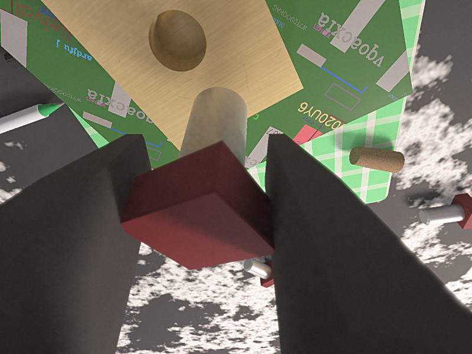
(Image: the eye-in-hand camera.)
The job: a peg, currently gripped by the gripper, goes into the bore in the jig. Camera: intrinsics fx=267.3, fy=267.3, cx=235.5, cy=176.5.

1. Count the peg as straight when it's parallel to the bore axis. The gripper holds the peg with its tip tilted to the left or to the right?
The tip is tilted to the right.
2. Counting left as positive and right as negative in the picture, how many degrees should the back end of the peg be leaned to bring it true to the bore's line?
-2°
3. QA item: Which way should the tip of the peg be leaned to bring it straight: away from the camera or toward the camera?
The tip should be leaned 8° away from the camera.
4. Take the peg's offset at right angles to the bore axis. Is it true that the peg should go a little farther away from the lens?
No
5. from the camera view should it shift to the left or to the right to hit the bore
to the left
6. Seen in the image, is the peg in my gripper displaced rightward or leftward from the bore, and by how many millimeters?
Rightward, 19 mm
